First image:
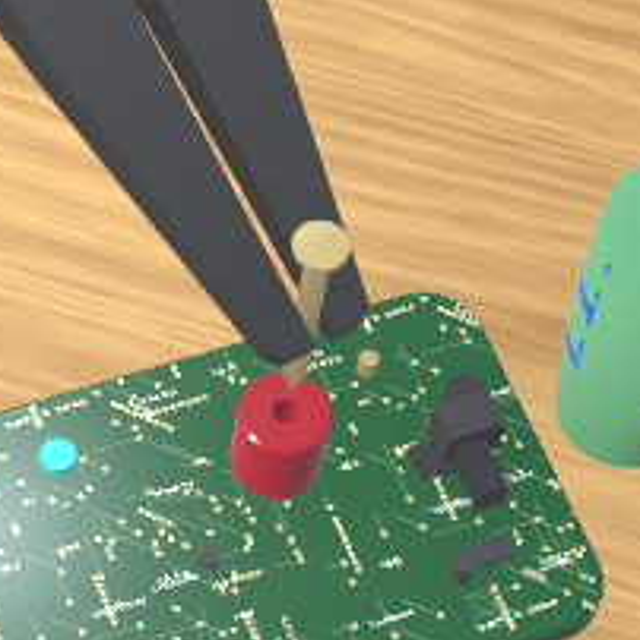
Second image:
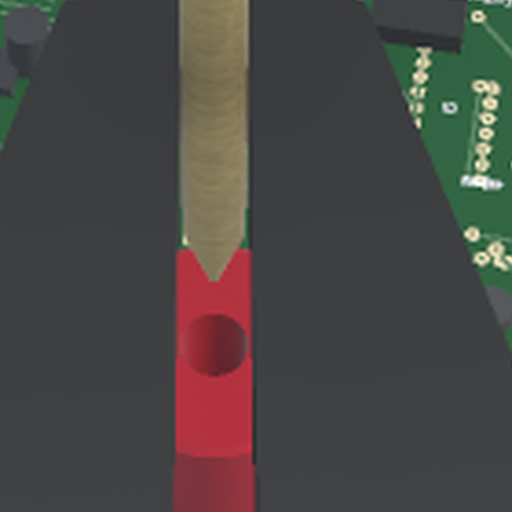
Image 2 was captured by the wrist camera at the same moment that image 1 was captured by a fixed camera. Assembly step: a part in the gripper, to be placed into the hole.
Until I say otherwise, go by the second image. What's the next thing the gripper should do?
It's lined up and straight, so slide it straight in.
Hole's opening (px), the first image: (285, 411)
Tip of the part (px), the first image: (291, 387)
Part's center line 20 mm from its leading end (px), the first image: (306, 317)
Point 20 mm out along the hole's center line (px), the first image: (300, 342)
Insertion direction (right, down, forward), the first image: [-0.06, 0.51, 0.86]
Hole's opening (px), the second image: (214, 344)
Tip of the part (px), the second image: (213, 277)
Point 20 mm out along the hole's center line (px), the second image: (213, 160)
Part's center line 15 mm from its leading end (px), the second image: (213, 133)
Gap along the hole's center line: 7 mm
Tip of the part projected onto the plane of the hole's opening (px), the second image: (214, 342)
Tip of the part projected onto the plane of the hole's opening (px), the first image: (286, 412)
